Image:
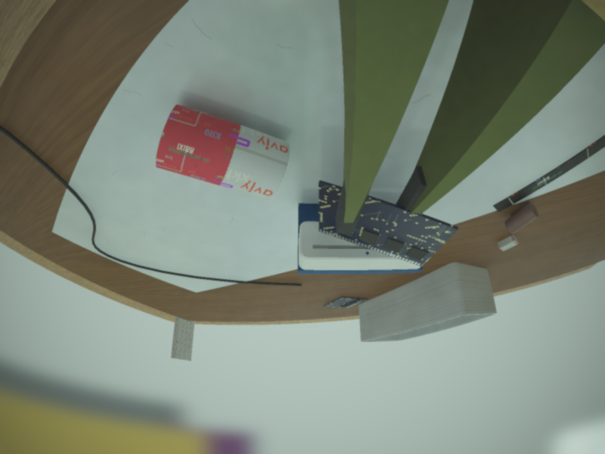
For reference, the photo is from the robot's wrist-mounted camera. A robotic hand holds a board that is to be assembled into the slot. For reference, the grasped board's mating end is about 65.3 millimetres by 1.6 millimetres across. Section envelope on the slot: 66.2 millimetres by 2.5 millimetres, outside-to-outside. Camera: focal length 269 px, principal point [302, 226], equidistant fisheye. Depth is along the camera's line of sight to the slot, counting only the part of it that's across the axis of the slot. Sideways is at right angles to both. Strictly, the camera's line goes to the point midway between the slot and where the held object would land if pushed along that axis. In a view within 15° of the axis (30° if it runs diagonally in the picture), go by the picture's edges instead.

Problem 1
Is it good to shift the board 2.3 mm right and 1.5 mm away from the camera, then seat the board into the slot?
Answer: No. That move goes the wrong way. Tilt the board's back end 3° right and 7° away from the camera, pivoting on its leading end. Twist it 23° counterclockwise, as seen from its back end. Move the board 2.3 mm left and 1.5 mm away from the camera. Then slide it straight in.
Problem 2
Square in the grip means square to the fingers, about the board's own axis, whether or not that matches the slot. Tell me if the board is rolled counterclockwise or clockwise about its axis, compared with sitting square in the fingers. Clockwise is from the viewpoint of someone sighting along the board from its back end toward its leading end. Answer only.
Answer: clockwise
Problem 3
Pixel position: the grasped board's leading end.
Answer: [370, 248]
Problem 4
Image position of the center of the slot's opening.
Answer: [366, 247]
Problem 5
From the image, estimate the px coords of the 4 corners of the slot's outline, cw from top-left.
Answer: [313, 244], [414, 245], [414, 249], [313, 248]
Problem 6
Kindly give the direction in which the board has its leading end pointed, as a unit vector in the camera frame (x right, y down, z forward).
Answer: [0.06, 0.44, 0.90]
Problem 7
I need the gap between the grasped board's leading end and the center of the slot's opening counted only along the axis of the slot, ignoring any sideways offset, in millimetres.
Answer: 4.2
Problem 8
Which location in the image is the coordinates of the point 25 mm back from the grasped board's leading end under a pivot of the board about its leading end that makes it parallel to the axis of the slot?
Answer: [383, 226]
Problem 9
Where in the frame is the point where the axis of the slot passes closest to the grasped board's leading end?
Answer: [368, 244]
